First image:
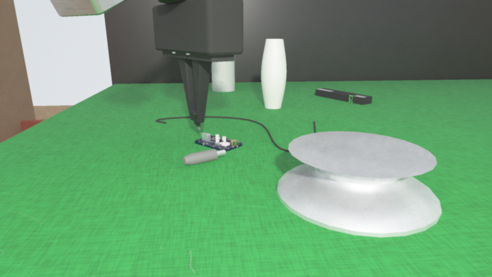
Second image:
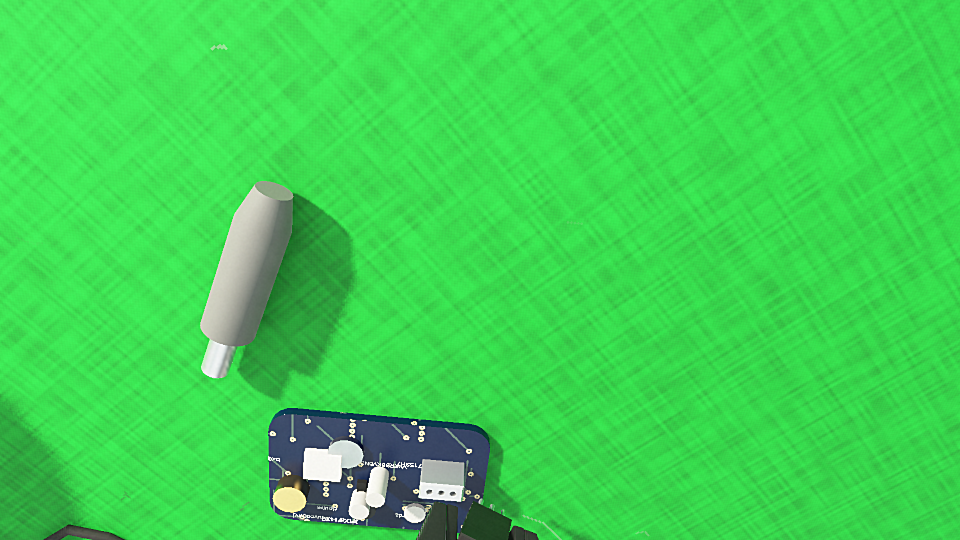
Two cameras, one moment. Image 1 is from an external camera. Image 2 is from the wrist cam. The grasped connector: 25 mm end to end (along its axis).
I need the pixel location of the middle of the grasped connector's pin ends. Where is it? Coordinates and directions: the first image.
(199, 129)
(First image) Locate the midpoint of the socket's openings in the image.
(206, 133)
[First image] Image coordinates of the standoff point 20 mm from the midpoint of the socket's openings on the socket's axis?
(205, 115)
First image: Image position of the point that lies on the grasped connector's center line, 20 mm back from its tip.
(194, 115)
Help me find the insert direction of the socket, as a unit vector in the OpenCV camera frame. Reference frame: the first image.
[0.00, 0.96, 0.29]
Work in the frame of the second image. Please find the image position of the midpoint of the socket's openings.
(441, 493)
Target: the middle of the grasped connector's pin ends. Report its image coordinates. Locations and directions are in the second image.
(492, 506)
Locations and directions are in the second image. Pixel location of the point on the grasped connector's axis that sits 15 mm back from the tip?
(484, 532)
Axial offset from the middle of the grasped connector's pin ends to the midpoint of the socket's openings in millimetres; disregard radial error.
3 mm
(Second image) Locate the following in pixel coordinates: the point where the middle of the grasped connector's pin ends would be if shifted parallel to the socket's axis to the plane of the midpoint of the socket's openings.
(492, 496)
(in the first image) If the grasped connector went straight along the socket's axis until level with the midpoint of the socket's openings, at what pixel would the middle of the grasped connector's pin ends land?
(199, 131)
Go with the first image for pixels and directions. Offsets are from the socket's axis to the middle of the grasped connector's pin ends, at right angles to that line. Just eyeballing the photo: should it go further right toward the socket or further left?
It should go further right.
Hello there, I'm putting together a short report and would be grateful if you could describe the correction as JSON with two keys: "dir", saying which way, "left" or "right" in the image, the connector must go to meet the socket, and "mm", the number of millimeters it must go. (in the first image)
{"dir": "right", "mm": 8}
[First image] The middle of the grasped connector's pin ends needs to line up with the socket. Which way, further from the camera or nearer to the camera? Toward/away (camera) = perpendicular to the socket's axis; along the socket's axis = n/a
nearer
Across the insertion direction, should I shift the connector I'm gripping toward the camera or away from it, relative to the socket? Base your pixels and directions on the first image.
I should shift it toward the camera.
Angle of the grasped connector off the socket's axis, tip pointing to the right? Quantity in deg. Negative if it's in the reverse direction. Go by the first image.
11
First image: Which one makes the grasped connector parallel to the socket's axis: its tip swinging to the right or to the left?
left
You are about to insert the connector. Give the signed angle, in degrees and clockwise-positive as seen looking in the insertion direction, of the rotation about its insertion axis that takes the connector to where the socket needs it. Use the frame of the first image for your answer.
-17°
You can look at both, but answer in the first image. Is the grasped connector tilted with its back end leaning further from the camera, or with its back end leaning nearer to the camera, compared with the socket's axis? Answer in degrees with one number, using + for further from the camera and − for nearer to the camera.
-24
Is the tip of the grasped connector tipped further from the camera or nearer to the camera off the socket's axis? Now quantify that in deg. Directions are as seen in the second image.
further, 25°
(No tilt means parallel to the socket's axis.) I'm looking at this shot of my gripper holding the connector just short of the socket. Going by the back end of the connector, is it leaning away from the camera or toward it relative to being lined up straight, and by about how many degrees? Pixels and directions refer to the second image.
Toward the camera, 25°
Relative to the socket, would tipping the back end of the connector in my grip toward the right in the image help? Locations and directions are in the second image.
Yes
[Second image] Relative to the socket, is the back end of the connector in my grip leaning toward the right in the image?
No
